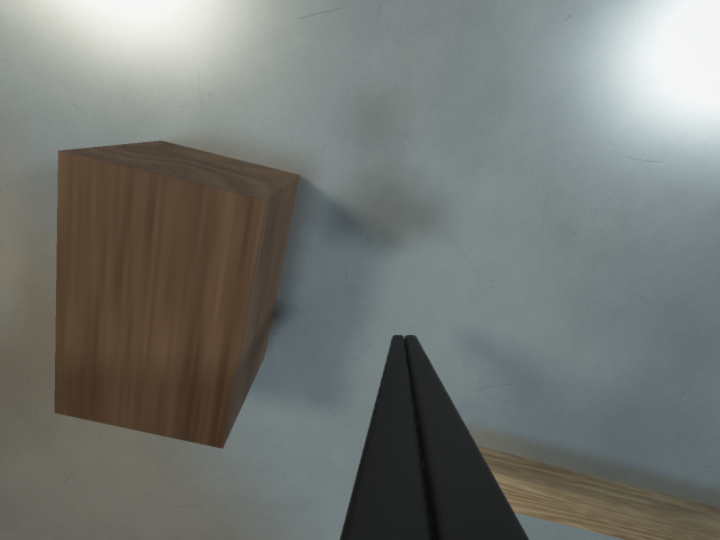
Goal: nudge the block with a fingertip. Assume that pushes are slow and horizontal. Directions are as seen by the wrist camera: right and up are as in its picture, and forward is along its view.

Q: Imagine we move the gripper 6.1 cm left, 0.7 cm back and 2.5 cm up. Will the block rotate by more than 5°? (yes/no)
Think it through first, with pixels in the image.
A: The push goes from [404, 341] to [191, 256].
In the image, it goes mostly left.
The center of mass is at [189, 281]. Projected to the push's height, it's at [161, 307].
The push's line passes above the center of mass.
Pushing left, above the center of mass, turns it counterclockwise.
Answer: yes

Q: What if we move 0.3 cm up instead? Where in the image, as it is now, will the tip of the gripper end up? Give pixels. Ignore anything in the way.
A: [404, 330]
